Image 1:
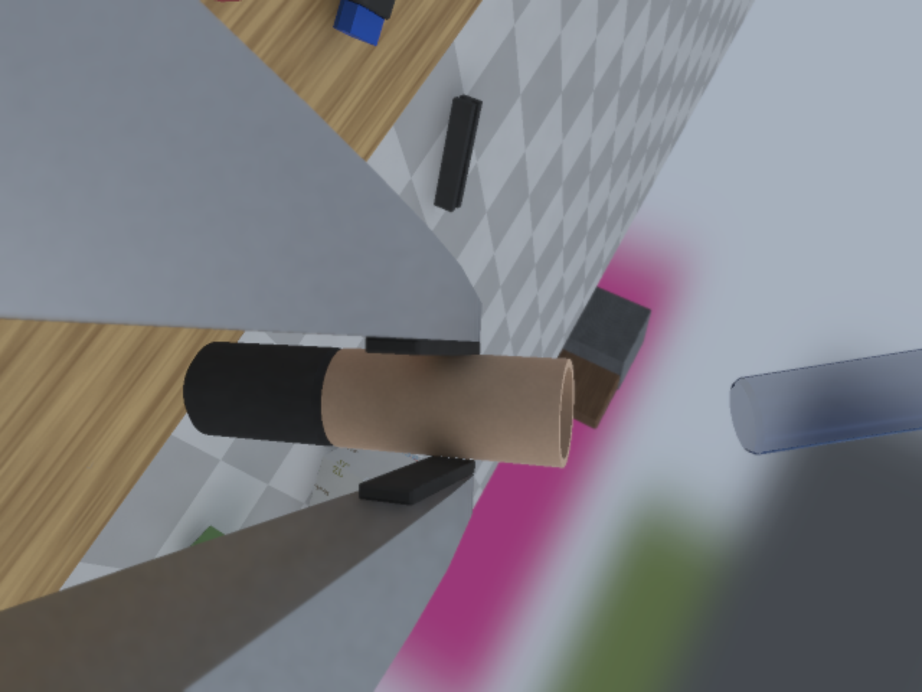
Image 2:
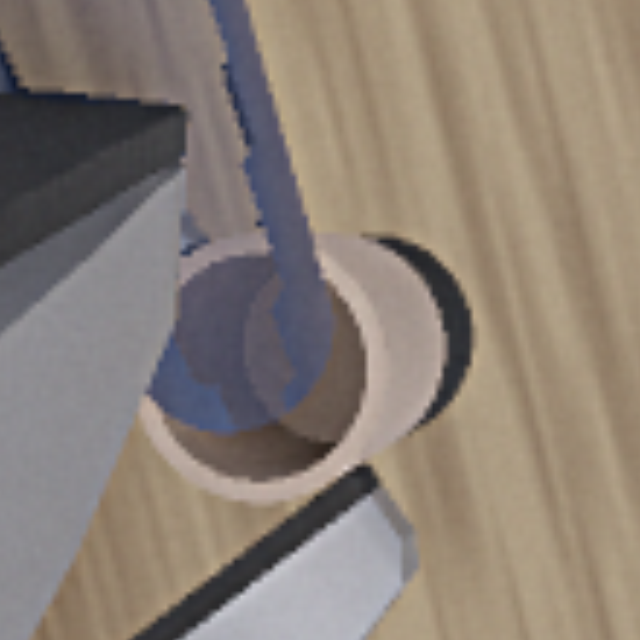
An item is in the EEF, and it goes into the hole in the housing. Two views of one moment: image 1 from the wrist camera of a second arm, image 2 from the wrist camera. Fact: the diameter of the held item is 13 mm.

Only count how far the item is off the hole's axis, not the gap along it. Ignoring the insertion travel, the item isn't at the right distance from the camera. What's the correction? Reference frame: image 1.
Bring it closer to the camera.
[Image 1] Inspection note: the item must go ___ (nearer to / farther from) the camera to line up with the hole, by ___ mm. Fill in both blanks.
Nearer to, 4.3 mm
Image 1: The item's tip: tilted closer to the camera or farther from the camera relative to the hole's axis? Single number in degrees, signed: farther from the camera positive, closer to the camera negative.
-12
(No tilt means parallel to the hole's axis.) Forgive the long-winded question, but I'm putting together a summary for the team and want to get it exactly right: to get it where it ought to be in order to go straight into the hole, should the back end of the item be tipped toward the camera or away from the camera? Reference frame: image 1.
Toward
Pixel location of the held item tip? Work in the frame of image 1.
(742, 416)
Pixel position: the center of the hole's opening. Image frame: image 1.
(566, 412)
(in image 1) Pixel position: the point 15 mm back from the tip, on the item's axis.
(833, 402)
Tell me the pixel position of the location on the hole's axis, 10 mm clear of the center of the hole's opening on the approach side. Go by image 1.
(626, 417)
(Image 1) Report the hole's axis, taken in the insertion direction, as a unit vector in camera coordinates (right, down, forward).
[-0.96, -0.04, 0.28]
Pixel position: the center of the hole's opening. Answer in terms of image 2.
(257, 366)
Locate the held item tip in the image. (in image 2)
(230, 330)
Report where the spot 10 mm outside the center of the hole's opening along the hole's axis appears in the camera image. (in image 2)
(233, 373)
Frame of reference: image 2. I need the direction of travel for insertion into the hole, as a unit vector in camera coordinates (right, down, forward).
[0.19, 0.21, 0.96]
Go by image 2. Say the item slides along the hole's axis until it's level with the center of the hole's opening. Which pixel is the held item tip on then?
(297, 318)
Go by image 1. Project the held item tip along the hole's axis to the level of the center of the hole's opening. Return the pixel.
(570, 405)
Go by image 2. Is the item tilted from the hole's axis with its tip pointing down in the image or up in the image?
down
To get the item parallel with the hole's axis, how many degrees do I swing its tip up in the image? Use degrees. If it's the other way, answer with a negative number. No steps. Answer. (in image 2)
17
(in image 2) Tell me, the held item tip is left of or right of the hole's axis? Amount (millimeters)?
2.9 mm right
